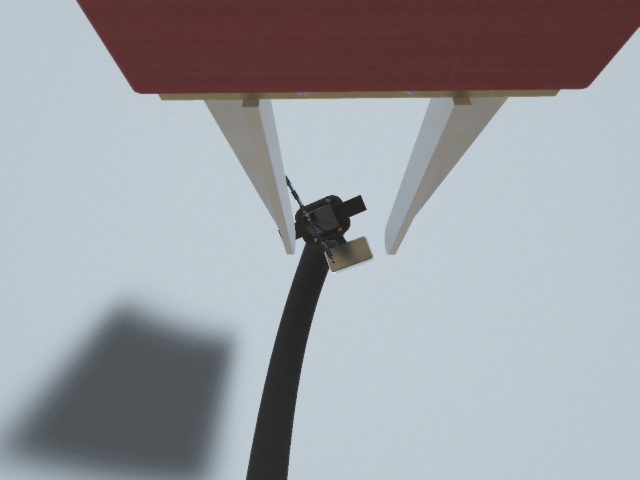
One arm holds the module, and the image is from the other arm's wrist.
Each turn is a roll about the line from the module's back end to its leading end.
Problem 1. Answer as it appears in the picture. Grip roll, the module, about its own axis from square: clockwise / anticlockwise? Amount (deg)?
7 deg anticlockwise
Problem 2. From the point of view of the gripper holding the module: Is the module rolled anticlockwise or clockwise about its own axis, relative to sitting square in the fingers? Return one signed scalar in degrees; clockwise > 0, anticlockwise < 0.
7
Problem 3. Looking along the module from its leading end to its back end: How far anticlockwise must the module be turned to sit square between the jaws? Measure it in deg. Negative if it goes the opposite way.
-7
